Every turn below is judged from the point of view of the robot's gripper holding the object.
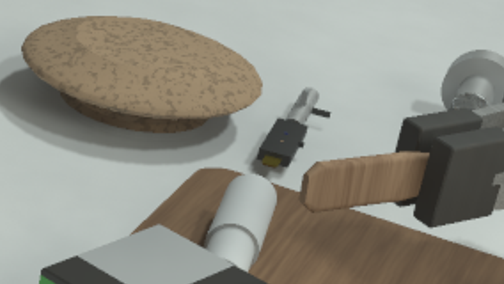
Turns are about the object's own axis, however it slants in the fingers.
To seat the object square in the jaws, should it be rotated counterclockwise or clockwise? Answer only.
Counterclockwise
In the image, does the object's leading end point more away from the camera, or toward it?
Toward
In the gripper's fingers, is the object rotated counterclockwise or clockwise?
Clockwise
